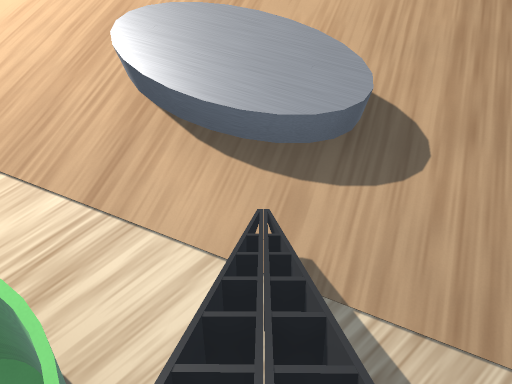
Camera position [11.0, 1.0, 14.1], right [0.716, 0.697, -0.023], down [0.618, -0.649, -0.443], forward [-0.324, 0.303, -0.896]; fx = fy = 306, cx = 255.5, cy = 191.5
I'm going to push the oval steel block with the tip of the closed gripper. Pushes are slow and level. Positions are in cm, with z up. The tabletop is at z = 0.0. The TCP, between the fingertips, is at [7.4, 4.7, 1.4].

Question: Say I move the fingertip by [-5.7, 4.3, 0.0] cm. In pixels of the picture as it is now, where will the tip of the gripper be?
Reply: [242, 95]

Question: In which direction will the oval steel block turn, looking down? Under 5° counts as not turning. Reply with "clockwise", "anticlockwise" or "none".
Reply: none

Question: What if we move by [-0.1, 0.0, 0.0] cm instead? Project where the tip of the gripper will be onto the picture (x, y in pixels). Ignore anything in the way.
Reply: [261, 211]

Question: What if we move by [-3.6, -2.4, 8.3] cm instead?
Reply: [68, 36]

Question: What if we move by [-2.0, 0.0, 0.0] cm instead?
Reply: [231, 185]

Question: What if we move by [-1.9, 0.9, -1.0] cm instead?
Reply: [248, 185]
